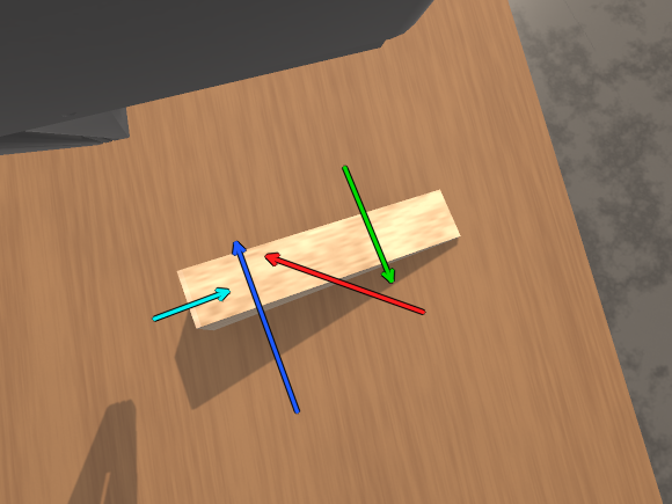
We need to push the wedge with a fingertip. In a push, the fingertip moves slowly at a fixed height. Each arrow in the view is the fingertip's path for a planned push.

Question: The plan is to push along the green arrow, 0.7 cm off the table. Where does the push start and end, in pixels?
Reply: From (344, 167) to (391, 280)

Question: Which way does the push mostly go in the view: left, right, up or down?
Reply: down

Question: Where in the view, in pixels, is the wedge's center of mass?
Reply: (294, 268)

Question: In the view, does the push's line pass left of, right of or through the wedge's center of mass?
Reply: Right of it

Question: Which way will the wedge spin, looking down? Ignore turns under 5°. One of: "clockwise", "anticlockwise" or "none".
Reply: clockwise
